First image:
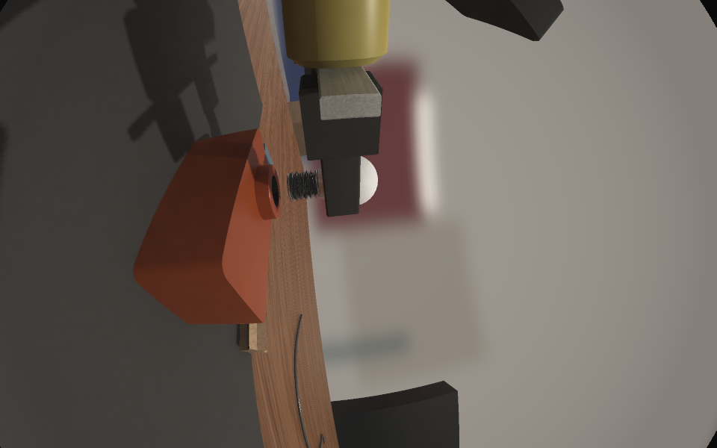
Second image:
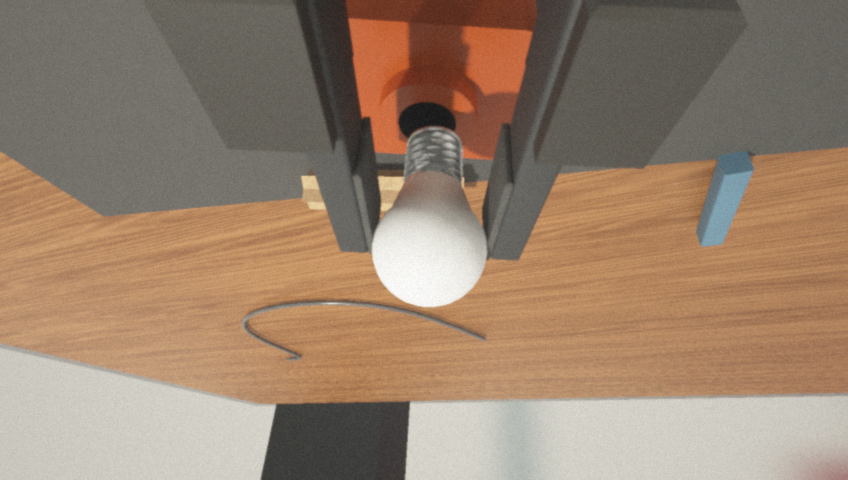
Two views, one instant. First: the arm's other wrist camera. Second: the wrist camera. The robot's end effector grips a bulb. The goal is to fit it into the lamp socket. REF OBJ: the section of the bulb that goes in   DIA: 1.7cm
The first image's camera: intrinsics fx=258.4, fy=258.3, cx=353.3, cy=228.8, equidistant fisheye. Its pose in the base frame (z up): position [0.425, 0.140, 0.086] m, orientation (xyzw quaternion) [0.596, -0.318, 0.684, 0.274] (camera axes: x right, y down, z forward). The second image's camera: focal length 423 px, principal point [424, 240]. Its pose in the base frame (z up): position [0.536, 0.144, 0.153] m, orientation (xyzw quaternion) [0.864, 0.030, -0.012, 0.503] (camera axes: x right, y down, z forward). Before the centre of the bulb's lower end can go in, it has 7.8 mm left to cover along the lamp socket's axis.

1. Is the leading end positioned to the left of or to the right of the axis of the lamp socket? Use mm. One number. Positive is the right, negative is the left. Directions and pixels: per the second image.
3
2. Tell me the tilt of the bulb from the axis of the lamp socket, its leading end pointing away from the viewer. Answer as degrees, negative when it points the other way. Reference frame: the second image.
0
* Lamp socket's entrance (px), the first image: [275, 191]
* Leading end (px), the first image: [289, 186]
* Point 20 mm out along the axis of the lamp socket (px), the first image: [310, 187]
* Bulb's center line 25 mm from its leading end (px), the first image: [333, 182]
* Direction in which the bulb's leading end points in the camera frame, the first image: [-0.99, 0.11, -0.09]
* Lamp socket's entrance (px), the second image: [427, 124]
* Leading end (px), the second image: [434, 144]
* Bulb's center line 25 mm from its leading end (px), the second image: [431, 214]
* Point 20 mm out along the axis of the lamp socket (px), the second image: [423, 175]
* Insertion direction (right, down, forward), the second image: [0.05, -0.87, 0.49]
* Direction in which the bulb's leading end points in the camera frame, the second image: [0.05, -0.87, 0.49]
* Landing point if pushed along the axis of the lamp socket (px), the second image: [435, 125]
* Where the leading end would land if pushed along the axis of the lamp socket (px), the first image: [275, 188]
